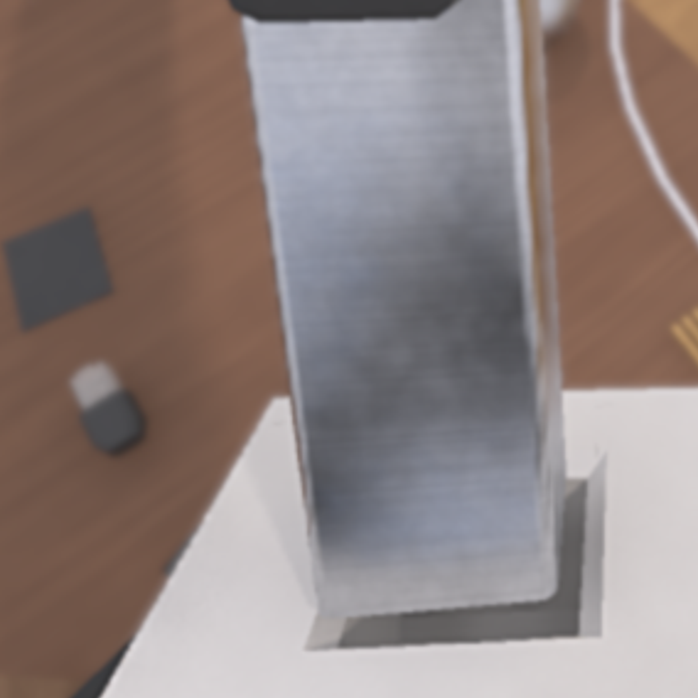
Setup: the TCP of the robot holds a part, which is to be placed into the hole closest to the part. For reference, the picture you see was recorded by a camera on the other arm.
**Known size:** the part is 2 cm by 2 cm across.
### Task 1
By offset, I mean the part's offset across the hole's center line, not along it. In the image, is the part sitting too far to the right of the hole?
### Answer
No
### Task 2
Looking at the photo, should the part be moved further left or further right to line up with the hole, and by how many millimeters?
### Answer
Further right, 1.8 mm
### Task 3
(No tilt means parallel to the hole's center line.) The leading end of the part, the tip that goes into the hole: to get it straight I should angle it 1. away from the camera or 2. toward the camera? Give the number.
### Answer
1
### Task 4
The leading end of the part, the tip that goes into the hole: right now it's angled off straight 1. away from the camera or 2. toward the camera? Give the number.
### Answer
2
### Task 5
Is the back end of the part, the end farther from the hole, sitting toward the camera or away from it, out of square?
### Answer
Away from it
